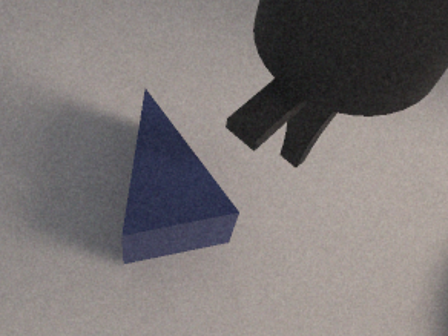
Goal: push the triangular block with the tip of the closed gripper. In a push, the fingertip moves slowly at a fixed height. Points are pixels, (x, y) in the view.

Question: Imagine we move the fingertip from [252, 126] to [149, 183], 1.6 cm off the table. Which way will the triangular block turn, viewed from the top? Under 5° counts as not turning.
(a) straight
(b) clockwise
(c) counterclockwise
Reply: c

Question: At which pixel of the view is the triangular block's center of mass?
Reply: [166, 191]

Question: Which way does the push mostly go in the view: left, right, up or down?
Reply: left
